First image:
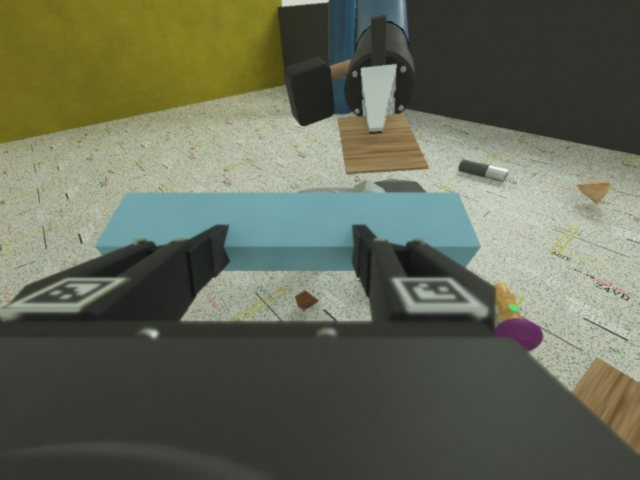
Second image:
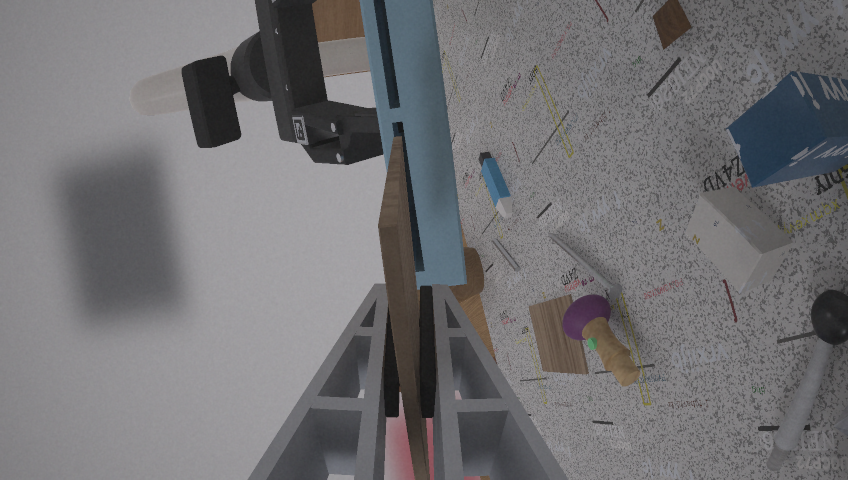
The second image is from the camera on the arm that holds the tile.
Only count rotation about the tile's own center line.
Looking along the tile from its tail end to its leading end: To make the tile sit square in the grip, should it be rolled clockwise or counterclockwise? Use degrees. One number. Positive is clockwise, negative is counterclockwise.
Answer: 6
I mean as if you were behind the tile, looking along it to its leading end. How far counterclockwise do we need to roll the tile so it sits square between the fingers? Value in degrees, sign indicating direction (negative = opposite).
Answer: -6
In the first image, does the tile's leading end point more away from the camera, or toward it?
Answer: toward
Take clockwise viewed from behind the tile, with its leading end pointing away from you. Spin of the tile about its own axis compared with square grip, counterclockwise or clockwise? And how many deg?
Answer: counterclockwise, 6°
